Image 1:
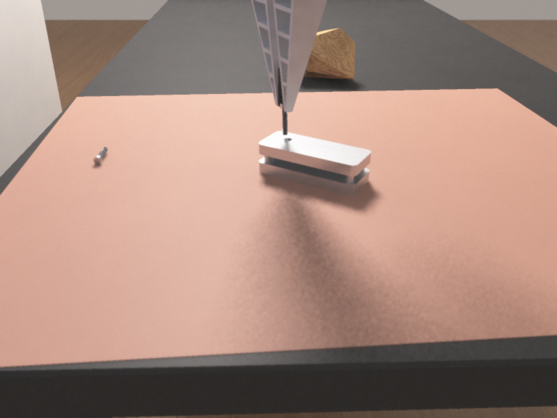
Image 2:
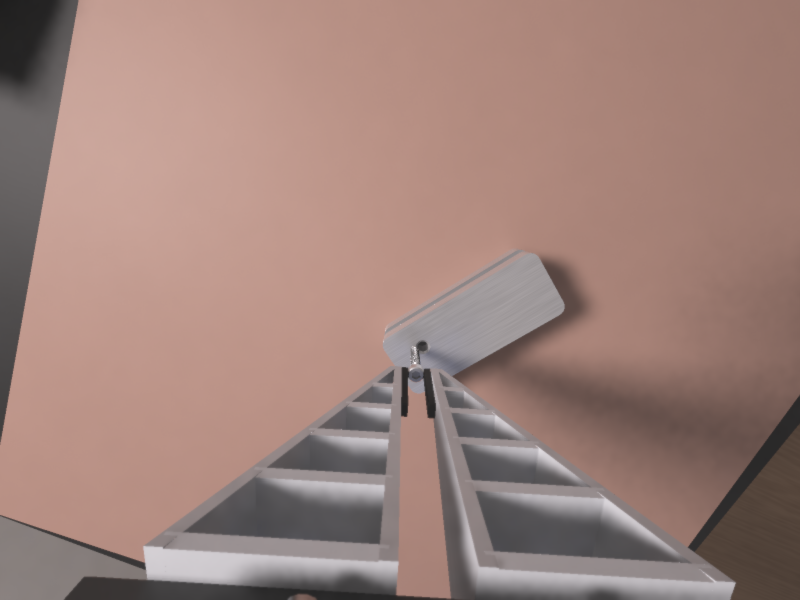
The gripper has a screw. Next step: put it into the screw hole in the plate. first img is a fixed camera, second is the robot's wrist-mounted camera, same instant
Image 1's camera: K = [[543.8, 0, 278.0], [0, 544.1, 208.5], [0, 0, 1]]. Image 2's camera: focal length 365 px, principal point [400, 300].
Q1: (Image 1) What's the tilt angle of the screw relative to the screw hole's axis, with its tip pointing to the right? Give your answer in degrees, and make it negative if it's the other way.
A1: 2
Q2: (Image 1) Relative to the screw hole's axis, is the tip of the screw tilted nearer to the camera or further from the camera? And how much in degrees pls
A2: 1° further
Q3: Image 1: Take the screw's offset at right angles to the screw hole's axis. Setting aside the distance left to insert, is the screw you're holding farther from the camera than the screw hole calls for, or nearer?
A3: Farther
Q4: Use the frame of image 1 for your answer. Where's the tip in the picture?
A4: [285, 134]
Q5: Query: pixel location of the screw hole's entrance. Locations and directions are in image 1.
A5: [288, 139]
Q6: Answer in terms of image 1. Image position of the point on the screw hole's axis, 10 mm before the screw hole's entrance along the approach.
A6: [288, 126]
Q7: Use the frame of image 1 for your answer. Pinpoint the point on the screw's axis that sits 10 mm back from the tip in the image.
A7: [284, 121]
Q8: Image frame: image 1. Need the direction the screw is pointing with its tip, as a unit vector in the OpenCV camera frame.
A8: [0.02, 0.87, 0.49]
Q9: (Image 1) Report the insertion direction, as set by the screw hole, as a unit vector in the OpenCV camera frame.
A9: [-0.01, 0.88, 0.48]
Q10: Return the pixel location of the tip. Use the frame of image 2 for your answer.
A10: [414, 350]
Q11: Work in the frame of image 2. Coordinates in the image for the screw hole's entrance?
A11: [423, 347]
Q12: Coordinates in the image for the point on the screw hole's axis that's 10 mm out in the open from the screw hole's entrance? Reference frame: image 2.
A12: [424, 355]
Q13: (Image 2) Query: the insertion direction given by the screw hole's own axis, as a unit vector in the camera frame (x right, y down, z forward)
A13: [0.02, -0.23, 0.97]
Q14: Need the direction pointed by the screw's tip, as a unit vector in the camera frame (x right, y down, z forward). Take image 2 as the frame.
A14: [0.02, -0.26, 0.97]
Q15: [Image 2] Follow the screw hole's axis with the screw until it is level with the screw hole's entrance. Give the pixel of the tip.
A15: [414, 348]
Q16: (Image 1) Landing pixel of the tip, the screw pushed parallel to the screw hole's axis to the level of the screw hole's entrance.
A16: [285, 137]
